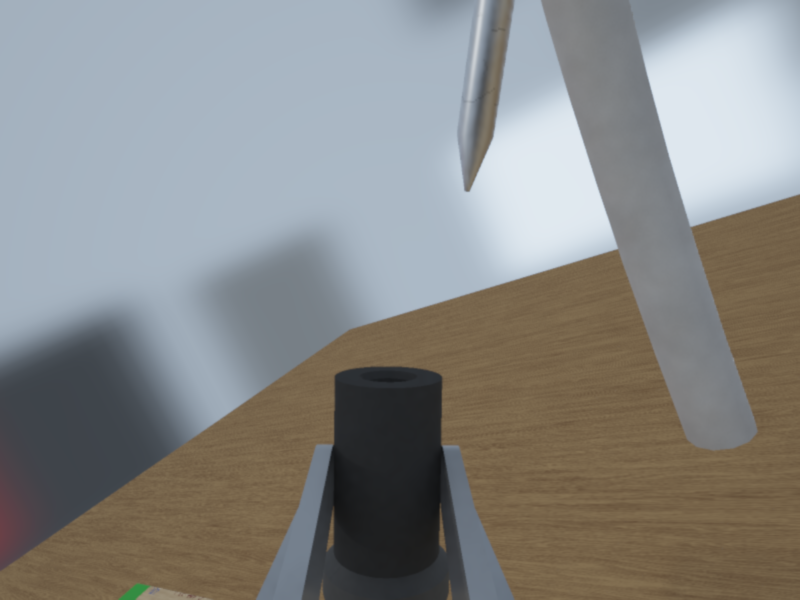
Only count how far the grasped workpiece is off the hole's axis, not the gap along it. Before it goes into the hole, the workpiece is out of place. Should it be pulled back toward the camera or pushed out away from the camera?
Pulled back

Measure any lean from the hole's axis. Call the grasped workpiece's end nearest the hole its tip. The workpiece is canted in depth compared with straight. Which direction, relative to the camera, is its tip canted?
Away from the camera

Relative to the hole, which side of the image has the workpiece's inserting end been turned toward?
Left

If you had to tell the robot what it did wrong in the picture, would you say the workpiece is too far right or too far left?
I'd say it's too far right.

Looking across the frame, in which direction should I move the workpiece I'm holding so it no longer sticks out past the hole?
To the left.
